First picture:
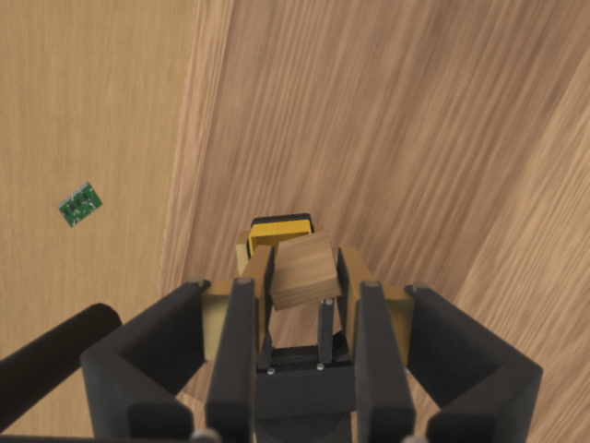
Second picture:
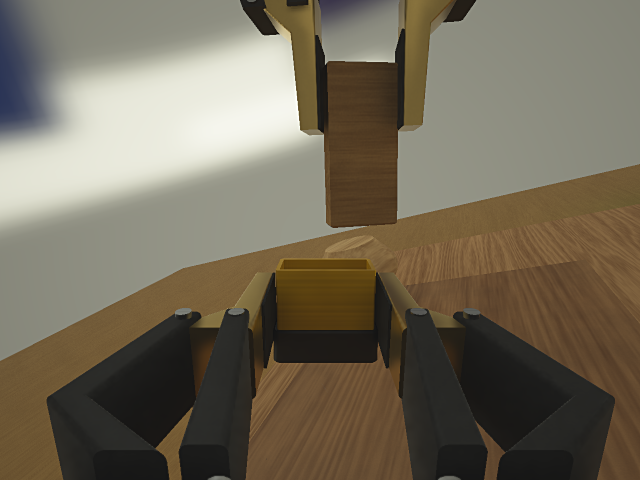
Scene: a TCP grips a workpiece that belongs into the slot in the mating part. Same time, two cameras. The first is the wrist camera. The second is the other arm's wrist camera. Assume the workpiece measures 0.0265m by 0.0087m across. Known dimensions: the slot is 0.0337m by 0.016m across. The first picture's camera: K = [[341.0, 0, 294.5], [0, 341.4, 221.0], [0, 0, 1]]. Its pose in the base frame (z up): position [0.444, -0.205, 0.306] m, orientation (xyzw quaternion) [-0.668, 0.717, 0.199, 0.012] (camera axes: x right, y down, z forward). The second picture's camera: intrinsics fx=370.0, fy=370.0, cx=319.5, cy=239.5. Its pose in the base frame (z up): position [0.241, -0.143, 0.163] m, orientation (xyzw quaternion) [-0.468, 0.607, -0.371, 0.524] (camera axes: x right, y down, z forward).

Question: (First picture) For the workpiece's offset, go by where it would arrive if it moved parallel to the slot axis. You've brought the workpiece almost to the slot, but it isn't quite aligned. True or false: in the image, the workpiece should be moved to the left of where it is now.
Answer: True
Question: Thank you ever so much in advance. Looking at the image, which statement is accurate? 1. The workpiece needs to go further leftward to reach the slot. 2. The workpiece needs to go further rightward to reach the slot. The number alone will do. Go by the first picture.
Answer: 1
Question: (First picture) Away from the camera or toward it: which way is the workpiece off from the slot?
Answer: toward
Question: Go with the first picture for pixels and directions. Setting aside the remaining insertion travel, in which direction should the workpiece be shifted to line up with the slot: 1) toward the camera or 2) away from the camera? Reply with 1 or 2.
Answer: 2
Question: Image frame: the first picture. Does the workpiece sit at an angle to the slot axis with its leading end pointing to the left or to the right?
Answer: Right
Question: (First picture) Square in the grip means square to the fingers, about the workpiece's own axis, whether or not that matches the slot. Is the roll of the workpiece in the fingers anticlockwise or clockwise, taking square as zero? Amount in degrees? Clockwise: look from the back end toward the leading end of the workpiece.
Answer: 18 degrees anticlockwise
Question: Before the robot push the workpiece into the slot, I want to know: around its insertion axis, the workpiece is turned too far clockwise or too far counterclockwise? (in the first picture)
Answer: Too far counterclockwise
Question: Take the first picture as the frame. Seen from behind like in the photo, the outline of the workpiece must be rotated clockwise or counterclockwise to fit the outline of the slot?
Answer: clockwise
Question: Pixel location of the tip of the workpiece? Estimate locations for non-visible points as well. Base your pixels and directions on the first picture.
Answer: [305, 242]
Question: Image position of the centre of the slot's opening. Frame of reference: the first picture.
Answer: [281, 247]
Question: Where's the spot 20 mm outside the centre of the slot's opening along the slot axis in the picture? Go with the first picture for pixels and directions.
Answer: [279, 259]
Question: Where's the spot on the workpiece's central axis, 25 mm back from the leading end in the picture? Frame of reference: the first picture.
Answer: [305, 260]
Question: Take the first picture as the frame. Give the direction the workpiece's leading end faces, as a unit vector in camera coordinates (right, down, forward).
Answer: [0.03, -0.27, 0.96]
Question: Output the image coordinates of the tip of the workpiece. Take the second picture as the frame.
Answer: [361, 224]
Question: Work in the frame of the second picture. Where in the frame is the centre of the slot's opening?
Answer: [325, 264]
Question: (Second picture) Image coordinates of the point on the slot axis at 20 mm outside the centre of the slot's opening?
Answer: [325, 212]
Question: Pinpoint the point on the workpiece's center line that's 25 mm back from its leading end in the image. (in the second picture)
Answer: [360, 160]
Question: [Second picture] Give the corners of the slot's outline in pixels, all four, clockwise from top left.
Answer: [283, 259], [366, 259], [371, 269], [279, 269]
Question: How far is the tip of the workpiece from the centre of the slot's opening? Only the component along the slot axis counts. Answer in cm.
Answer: 1.5 cm
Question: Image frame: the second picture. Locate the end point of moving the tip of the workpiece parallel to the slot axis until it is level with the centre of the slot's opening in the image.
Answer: [360, 260]
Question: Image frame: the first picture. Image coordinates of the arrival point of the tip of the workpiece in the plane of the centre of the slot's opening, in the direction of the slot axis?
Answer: [304, 235]
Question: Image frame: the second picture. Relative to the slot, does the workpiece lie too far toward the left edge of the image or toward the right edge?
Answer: It lies too far toward the right edge.
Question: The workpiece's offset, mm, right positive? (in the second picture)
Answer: 14 mm
